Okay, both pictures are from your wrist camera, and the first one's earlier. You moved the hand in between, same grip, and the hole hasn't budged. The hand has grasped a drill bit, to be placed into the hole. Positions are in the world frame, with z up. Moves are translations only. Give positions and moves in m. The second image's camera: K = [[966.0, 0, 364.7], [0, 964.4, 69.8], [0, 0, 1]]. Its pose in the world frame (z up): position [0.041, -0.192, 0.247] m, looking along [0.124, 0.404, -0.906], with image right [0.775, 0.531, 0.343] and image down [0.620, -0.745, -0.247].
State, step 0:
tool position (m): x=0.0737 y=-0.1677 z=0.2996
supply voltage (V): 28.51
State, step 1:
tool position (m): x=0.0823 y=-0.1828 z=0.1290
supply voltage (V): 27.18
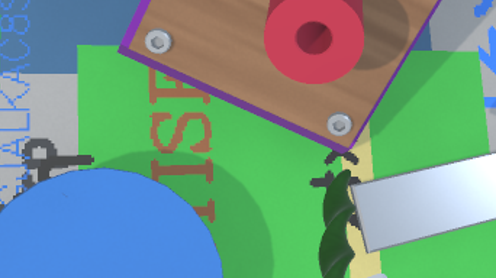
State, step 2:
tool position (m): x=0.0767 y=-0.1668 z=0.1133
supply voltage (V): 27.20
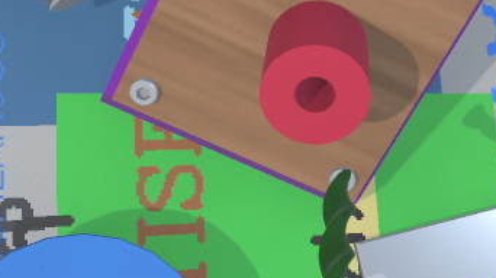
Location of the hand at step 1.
x=0.0823 y=-0.1828 z=0.1290

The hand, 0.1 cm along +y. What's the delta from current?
x=0.0000 y=0.0010 z=0.0000

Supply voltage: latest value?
27.20 V
